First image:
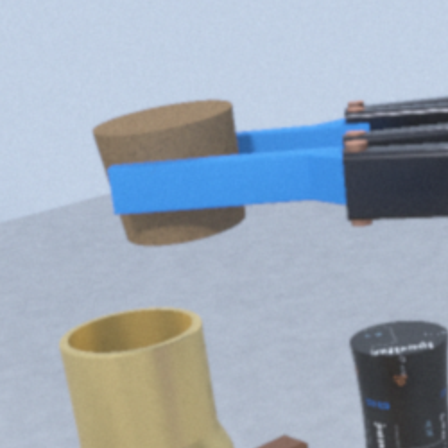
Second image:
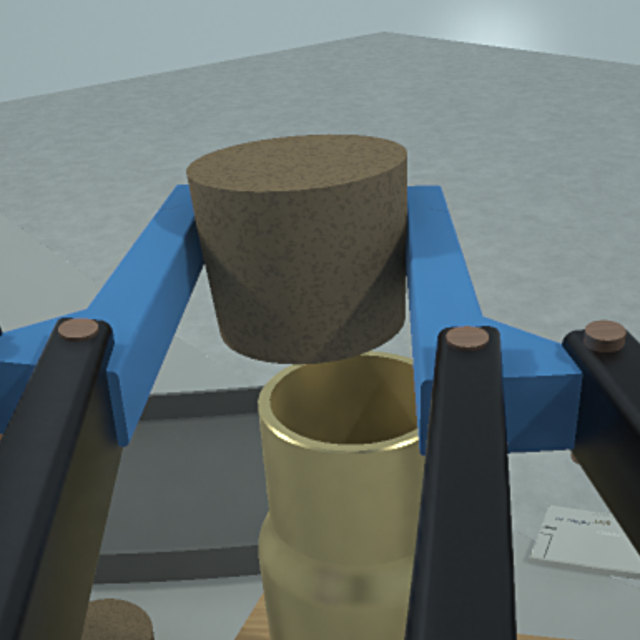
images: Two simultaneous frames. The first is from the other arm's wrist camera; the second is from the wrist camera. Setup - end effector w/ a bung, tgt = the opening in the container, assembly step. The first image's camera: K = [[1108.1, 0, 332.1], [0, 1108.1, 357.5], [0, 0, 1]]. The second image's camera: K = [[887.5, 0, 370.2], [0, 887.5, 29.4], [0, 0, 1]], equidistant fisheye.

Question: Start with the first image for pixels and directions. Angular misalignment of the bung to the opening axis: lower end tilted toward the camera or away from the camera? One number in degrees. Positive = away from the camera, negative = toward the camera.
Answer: 2

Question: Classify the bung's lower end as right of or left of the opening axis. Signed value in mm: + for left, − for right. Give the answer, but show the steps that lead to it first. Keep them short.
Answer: Lower end at [186, 226], opening at [130, 330]
Gap along the axis ≈ 27.2 mm
Pushed straight in, it lands at [203, 329]
Its miss has a component of 71.8 px right
Scale that way ≈ 3.9 px/mm
Offset = 71.8 / 3.9 = 18.4 mm
Answer: -18.4

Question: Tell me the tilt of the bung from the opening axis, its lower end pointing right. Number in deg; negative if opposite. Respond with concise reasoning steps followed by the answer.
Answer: Lower end at [186, 226]
20 mm back along its center line: [169, 146]
If it were straight, that would be at [173, 145]
The difference has a component of 4.9 px left
At about 4.18 px/mm, that's 4.9 / 4.18 = 1.2 mm
Its rear end leans asin(1.2 / 20) = 3° that way, so its lower end points right
Answer: 3

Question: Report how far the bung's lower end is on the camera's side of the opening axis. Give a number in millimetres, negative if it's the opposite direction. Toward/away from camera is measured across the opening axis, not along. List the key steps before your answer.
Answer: The first image: lower end at [186, 226], opening at [130, 330]
The second image: lower end at [312, 322], opening at [354, 396]
Let g be the gap along the axis, d the offset away from the first image's camera, and s the offset to the right in the first image
s ≈ 18.4 mm
In the first image it looks 22.9 mm out along the axis: 0.95 g + 0.3 d - 0.01 s = 22.9
In the second image it looks -6.2 mm across the axis (right is positive): 0.99 d + 0.16 s = -6.2
Solving: g = 27.2 mm, d = -9.2 mm
Answer: 9.2
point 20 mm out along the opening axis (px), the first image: [117, 256]
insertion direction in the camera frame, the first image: [0.11, 0.93, 0.35]
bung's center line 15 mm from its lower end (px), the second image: [303, 235]
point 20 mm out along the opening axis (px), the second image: [350, 305]
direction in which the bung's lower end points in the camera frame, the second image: [0.07, 0.99, 0.11]
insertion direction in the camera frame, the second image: [0.03, 0.99, 0.16]
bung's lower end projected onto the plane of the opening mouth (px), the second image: [321, 456]
